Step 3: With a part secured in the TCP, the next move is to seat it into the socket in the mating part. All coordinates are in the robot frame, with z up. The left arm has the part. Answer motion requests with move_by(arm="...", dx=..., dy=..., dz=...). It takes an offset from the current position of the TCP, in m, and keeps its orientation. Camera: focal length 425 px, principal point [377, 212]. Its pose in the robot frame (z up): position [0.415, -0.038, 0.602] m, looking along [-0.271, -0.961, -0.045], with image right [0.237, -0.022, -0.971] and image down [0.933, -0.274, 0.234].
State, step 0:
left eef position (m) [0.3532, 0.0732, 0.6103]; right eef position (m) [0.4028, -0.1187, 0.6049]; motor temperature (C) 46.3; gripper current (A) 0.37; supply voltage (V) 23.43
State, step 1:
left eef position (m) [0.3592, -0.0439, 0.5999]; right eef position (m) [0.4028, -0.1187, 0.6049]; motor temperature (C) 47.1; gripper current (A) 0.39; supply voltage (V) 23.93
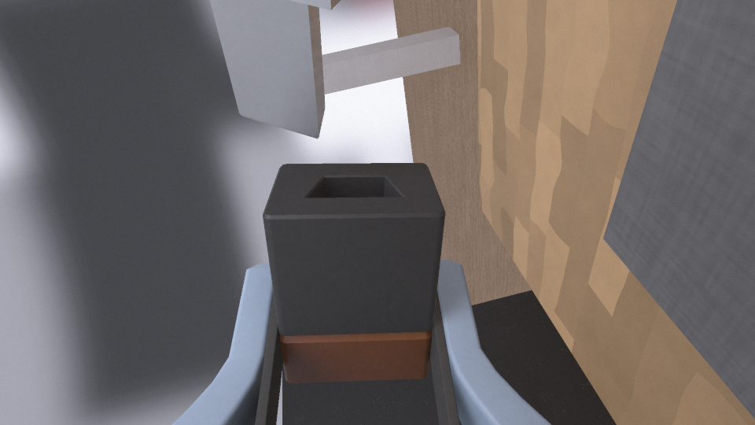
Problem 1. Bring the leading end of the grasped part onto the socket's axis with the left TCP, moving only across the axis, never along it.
move_by(arm="left", dx=0.0075, dy=0.0046, dz=-0.0090)
